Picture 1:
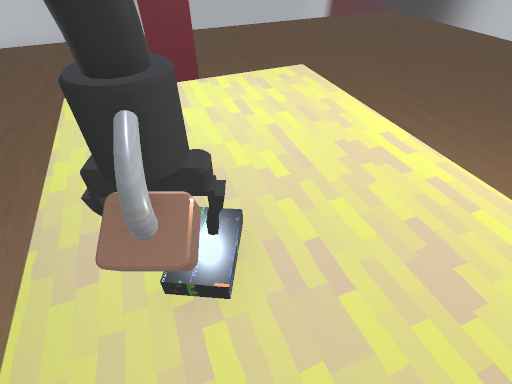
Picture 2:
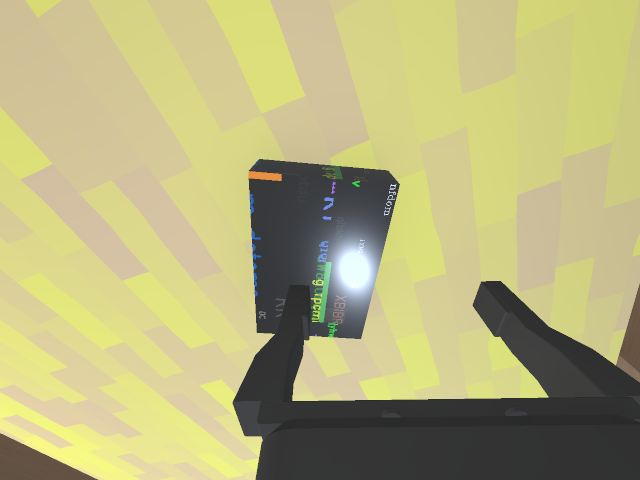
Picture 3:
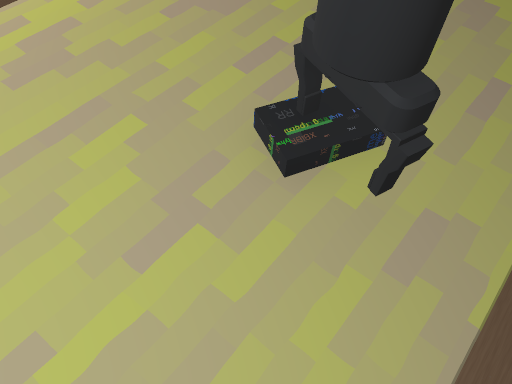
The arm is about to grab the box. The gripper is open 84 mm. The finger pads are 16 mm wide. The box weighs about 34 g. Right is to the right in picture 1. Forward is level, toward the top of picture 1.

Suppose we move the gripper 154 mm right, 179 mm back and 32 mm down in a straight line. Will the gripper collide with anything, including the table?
Yes.
